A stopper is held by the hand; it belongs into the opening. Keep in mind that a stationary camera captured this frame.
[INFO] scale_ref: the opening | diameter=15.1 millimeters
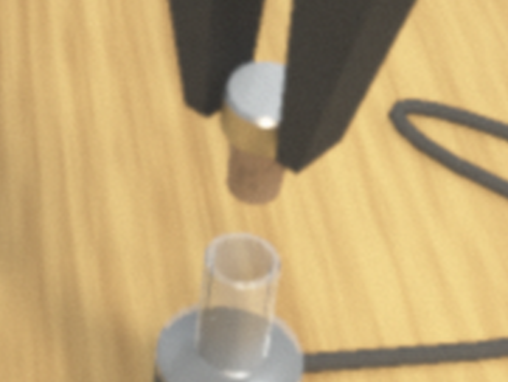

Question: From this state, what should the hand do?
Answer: Tilt the stopper's upper end 5.1° farther from the camera, pivoting on its tip. Move the stopper 1 mm farther from the camera. Then guide it straight in.
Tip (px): [253, 184]
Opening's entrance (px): [242, 258]
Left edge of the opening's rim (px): [211, 254]
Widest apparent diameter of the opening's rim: 62 px
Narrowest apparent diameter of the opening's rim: 44 px
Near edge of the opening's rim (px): [239, 281]
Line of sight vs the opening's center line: 44.5°
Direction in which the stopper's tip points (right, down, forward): [-0.03, 0.73, 0.69]
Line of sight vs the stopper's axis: 42.1°
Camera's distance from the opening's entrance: 38.4 cm
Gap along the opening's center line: 26 mm
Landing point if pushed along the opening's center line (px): [243, 261]
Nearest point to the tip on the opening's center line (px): [252, 181]
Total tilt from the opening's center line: 5.3°
